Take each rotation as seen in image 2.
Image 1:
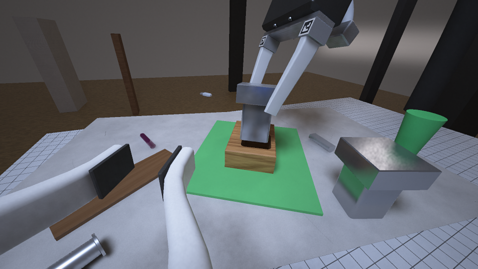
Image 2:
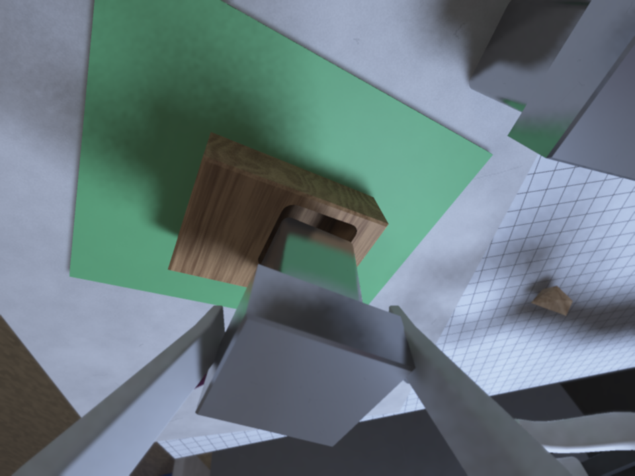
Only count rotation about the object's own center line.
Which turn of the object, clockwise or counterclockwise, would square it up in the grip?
Counterclockwise
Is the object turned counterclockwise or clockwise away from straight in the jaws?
Clockwise
